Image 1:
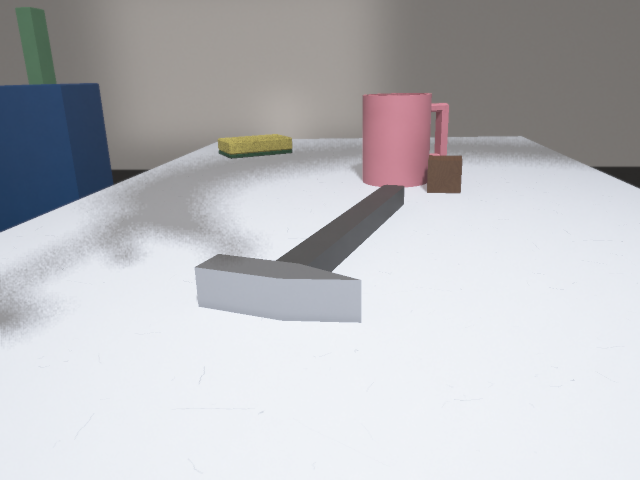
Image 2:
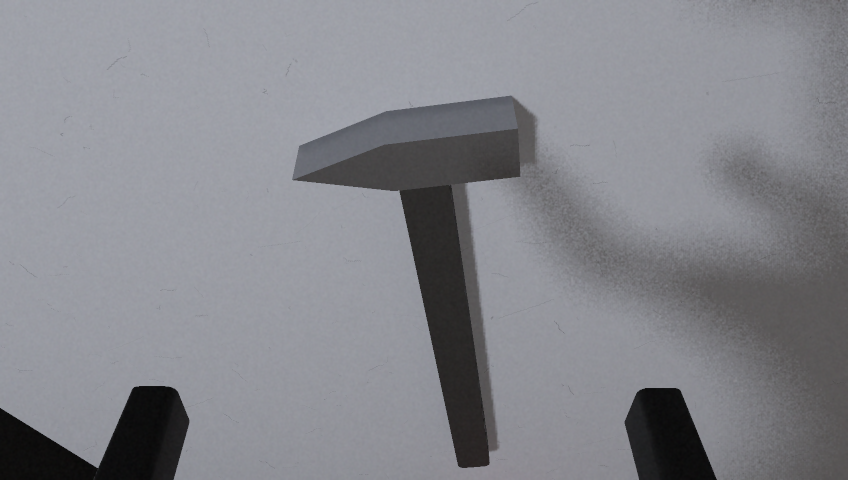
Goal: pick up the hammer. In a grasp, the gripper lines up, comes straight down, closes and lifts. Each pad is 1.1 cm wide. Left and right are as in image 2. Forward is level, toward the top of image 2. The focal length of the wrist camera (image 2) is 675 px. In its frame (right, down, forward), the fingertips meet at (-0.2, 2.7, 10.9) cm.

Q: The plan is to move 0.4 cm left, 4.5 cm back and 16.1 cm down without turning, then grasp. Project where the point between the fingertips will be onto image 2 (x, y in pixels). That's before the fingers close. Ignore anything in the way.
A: (403, 103)

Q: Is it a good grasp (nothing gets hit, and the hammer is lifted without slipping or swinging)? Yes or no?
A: No

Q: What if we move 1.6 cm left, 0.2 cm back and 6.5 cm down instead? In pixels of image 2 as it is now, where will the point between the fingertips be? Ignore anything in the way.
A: (342, 169)

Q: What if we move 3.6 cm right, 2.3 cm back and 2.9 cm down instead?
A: (577, 350)

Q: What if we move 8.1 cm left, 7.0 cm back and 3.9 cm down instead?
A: (117, 427)

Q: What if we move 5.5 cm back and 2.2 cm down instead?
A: (412, 453)
